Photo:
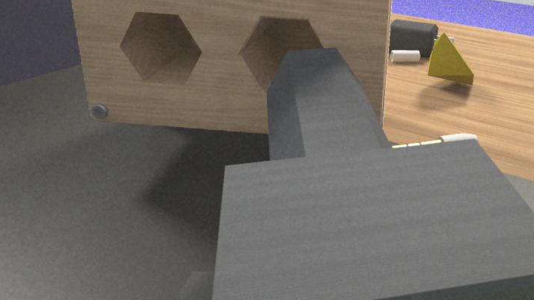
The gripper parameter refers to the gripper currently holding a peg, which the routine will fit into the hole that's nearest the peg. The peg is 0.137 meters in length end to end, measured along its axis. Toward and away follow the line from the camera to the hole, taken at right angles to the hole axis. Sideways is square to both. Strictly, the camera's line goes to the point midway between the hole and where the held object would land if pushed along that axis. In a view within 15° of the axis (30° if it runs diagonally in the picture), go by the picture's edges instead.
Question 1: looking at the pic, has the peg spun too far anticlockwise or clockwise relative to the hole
anticlockwise

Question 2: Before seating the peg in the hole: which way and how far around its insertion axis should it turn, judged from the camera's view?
clockwise 4°

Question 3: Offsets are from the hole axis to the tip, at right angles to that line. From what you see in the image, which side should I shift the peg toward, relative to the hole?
The left

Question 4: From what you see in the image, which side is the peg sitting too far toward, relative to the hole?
The right

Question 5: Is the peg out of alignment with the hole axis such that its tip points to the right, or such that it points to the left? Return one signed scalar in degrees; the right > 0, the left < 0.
-14
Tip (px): (314, 88)
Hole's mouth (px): (284, 58)
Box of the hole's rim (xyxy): [242, 18, 327, 96]
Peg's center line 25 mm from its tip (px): (321, 115)
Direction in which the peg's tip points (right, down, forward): [-0.20, -0.41, 0.89]
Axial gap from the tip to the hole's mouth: 17.6 mm
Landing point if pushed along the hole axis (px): (321, 73)
